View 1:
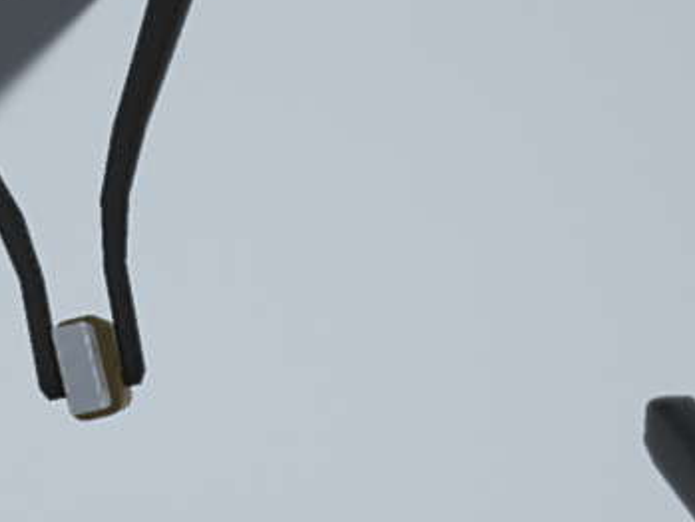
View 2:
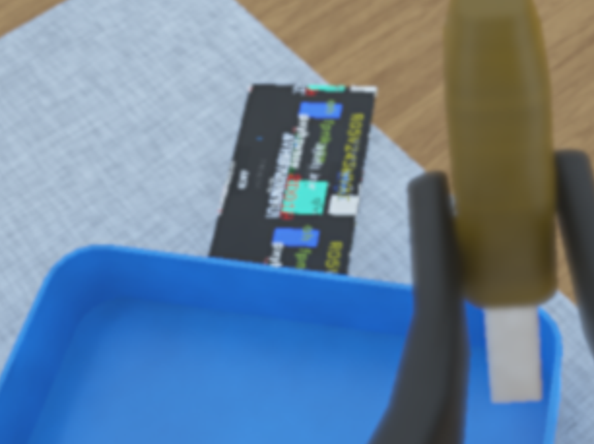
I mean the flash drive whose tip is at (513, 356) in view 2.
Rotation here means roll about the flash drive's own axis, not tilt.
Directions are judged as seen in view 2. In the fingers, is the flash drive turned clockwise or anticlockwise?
clockwise
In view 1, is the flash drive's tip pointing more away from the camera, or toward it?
toward
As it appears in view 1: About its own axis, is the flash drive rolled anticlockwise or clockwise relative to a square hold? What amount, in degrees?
anticlockwise, 3°
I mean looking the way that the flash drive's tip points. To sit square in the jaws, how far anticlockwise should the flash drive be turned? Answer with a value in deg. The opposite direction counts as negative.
3
